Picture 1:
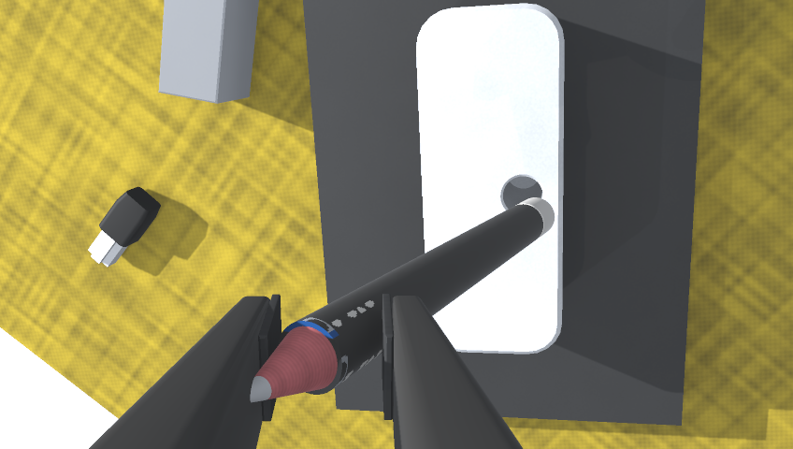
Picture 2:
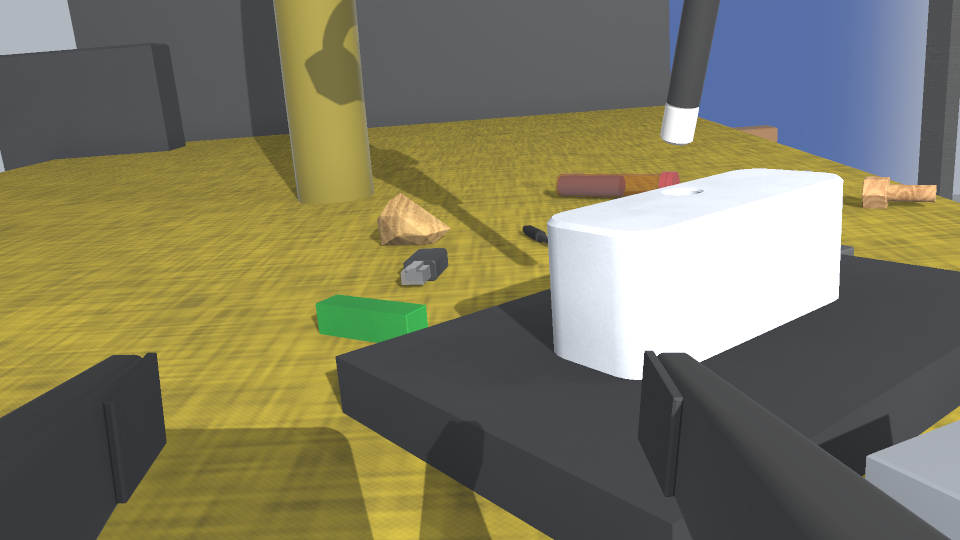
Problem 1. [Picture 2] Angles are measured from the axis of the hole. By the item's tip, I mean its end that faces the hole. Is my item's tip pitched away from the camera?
Yes.
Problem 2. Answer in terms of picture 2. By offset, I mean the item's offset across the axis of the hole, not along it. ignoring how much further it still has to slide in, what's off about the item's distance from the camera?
it's too far
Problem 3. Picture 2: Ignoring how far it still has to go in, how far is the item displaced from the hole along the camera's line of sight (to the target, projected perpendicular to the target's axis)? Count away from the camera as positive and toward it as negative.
+4 mm
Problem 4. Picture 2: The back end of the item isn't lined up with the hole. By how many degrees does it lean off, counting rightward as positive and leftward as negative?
+11°
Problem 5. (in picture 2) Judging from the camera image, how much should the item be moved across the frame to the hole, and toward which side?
2 mm toward the right
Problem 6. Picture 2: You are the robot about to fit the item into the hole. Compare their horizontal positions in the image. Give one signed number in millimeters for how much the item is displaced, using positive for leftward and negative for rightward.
+2 mm
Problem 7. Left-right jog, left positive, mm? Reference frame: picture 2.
-2 mm
